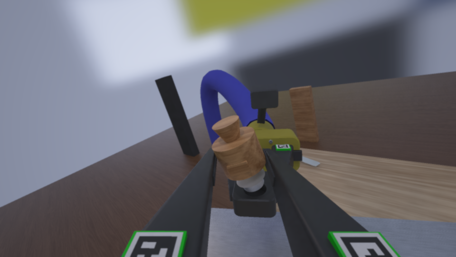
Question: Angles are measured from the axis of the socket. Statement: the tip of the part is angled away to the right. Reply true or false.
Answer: true
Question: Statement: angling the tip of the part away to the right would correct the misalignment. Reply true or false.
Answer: false
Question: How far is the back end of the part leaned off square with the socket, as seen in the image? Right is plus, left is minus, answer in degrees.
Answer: -17°
